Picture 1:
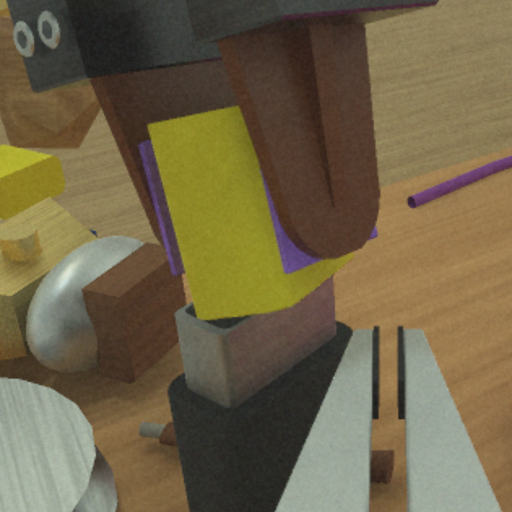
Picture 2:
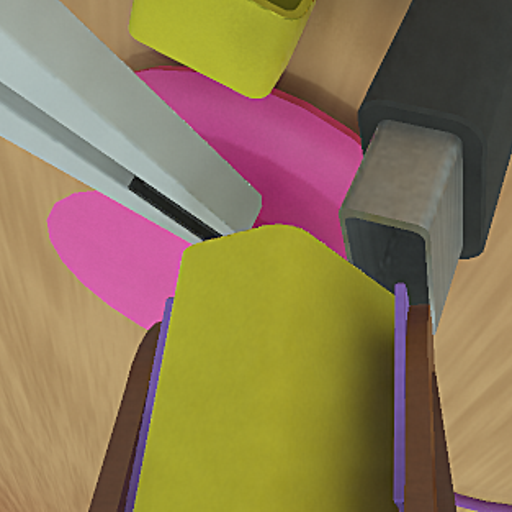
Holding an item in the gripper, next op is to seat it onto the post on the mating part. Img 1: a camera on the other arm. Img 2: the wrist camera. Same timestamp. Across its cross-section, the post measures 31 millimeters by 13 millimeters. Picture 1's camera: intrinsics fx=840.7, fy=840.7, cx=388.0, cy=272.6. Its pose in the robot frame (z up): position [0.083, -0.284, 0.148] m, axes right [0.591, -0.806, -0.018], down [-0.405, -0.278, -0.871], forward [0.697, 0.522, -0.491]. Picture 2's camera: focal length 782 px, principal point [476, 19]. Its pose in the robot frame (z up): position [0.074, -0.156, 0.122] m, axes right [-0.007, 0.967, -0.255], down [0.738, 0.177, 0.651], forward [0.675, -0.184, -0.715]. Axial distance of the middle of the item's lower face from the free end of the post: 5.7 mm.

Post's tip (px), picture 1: [257, 288]
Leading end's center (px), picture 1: [282, 285]
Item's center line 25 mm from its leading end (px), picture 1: [249, 143]
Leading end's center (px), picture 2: [306, 283]
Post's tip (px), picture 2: [390, 277]
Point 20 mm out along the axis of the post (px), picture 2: [337, 417]
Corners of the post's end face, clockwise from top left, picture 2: [336, 205], [429, 227], [436, 338], [358, 317]
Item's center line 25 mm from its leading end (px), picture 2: [288, 490]
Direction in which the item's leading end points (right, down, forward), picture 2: [-0.06, -0.76, 0.65]
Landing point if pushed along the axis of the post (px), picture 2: [322, 247]
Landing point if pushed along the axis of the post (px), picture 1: [284, 313]
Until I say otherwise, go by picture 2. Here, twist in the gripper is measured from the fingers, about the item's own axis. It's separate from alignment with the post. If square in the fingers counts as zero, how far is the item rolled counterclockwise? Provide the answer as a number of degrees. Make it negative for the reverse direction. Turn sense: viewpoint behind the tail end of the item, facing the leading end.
22
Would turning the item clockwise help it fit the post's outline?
Yes.
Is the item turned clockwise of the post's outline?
No.
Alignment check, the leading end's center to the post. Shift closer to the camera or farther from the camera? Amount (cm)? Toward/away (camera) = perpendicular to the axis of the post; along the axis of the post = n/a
Farther, 0.04 cm
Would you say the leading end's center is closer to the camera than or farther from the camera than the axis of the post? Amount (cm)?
Closer, 0.04 cm
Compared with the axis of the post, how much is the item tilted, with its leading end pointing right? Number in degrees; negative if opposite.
-20
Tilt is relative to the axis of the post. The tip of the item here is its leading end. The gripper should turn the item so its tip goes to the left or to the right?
So the tip goes to the right.
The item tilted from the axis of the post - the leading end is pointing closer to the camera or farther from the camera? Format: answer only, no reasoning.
Closer
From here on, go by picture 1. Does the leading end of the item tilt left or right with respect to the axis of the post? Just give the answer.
Right
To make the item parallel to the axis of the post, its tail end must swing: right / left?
Right
